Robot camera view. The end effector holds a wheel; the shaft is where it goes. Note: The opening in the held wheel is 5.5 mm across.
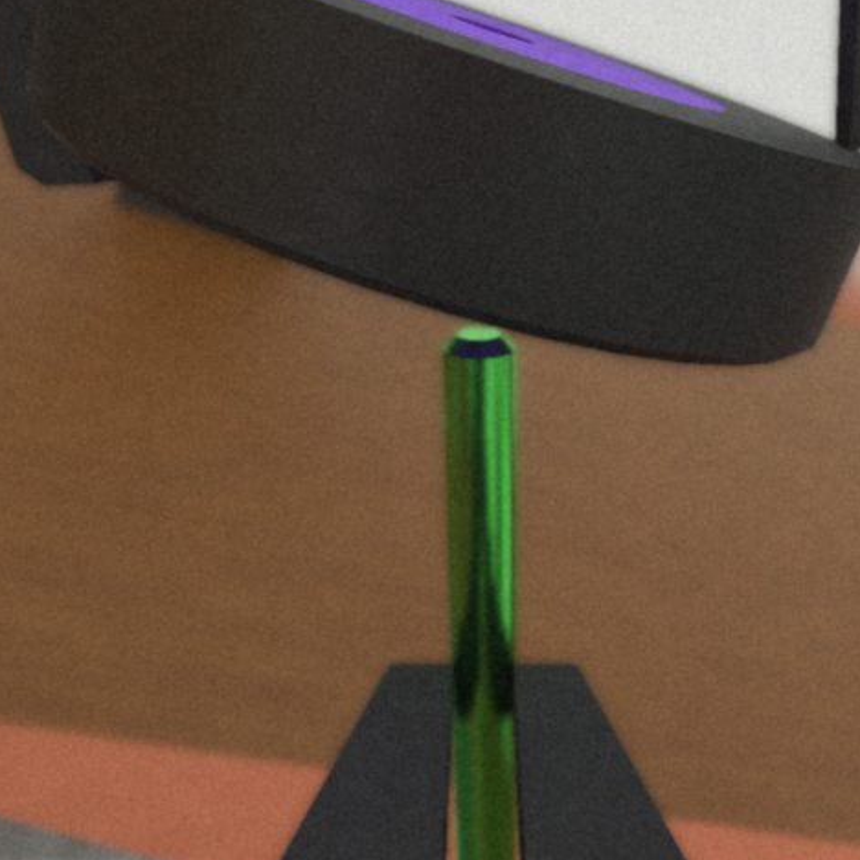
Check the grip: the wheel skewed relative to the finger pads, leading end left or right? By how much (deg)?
left, 21°
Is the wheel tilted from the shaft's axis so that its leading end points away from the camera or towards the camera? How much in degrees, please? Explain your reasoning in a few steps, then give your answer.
If it were straight, the wheel would be seen about 80° from end-on
It's seen about 79° from end-on
Its tail end leans 80 - 79 = 1° towards the camera, so its leading end points away from the camera
Answer: away, 1°
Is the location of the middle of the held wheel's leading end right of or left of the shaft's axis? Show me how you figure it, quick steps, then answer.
Leading end at [440, 206], shaft at [478, 333]
Gap along the axis ≈ 9.3 mm
Pushed straight on, it lands at [444, 346]
Its miss has a component of 34.9 px left
Scale that way ≈ 14.52 px/mm
Offset = 34.9 / 14.52 = 2.4 mm
Answer: left
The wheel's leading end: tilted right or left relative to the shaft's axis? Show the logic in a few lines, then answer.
Leading end at [440, 206]
10 mm back along its center line: [486, 48]
If it were straight, that would be at [436, 40]
The difference has a component of 50.5 px right
At about 16.32 px/mm, that's 50.5 / 16.32 = 3.1 mm
Its tail end leans asin(3.1 / 10) = 18° that way, so its leading end points left
Answer: left
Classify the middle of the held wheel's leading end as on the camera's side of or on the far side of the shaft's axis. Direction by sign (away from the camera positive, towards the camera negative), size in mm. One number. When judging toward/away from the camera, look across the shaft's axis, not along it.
-3.0
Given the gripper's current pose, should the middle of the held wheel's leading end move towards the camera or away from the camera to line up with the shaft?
away
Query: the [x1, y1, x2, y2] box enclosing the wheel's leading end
[24, 78, 812, 371]
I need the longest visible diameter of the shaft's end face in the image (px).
45 px
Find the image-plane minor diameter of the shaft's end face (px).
12 px
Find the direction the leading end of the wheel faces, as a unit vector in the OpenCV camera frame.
[-0.30, 0.87, 0.39]
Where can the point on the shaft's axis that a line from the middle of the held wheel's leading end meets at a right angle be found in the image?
[476, 198]
